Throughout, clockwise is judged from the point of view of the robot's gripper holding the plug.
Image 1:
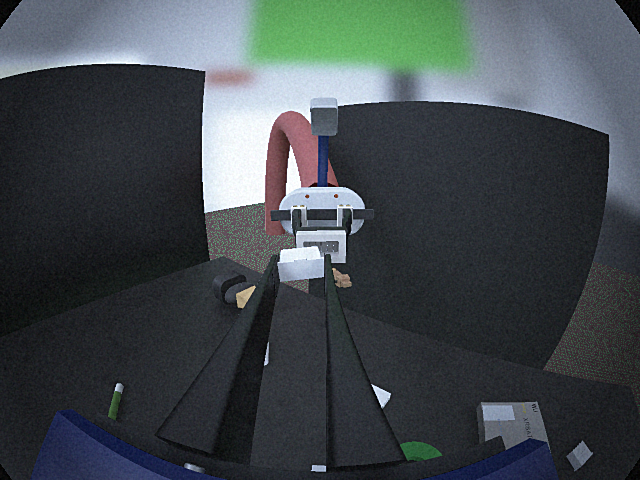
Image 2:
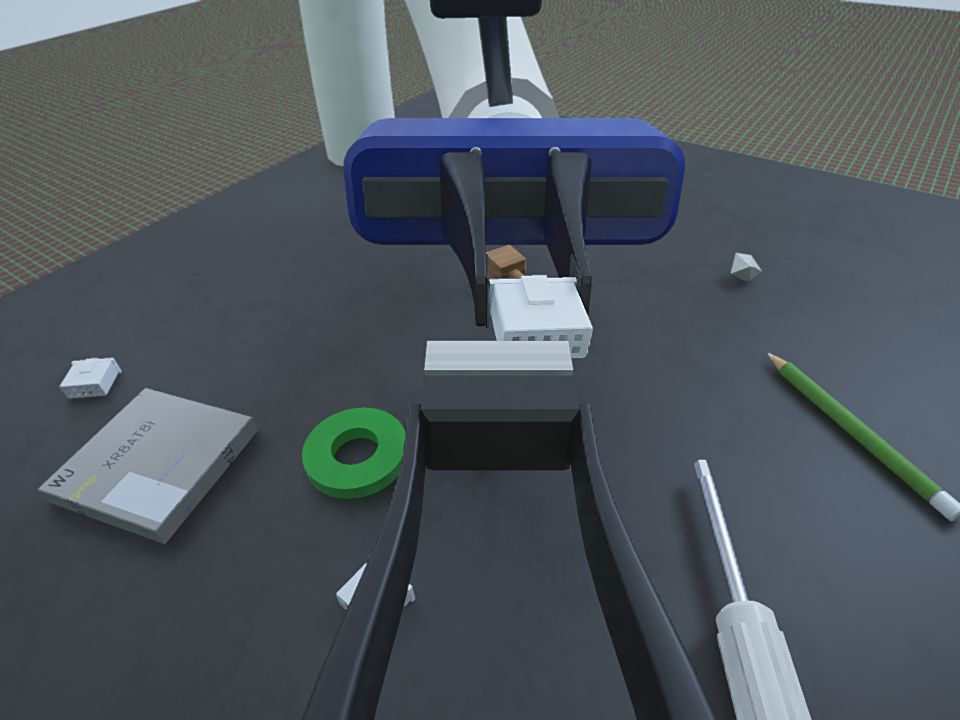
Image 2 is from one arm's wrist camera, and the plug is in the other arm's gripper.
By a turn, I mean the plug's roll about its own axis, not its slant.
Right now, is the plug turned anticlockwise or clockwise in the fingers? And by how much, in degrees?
anticlockwise, 3.3°

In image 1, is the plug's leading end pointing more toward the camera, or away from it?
away

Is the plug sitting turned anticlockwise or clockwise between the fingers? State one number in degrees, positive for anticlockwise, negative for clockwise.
3.3
